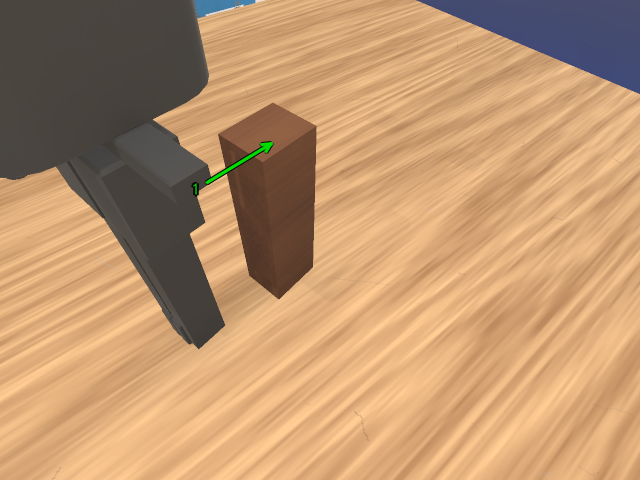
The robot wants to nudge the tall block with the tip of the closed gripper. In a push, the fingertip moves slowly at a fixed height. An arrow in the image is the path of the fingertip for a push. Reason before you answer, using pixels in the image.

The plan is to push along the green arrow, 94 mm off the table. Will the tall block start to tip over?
Center of mass: (276, 215)
Path: (207, 182) to (270, 143)
The push is 94 mm up, and the edge of the base is 15 mm past the center of mass.
Tipping takes table friction over about 0.2, and most tables have more.
Answer: Yes
